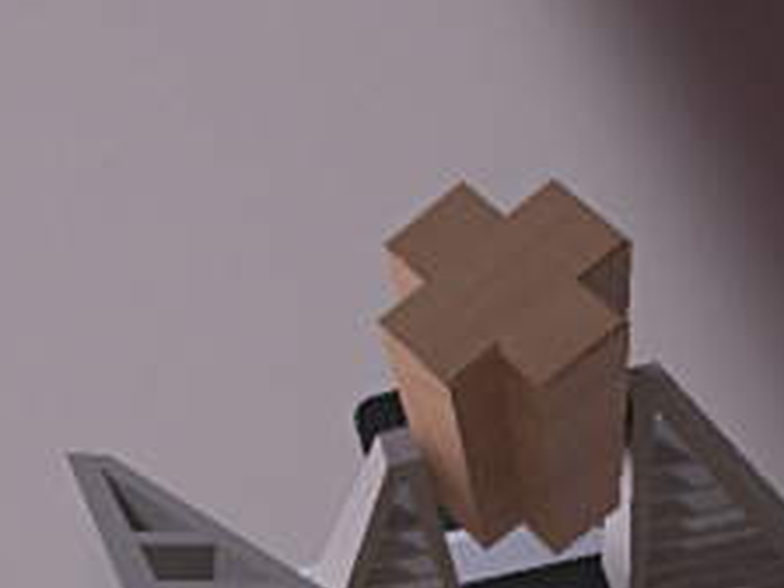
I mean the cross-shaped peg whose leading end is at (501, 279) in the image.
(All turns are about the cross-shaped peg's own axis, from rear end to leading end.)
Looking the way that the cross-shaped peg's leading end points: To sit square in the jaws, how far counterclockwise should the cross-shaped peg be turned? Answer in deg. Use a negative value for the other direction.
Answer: 26

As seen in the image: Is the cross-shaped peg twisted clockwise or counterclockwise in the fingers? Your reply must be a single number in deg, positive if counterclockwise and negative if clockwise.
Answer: 26

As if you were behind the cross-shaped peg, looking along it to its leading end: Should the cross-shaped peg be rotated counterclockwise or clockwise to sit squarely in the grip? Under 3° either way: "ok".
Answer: Counterclockwise

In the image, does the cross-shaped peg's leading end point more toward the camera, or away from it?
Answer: Toward
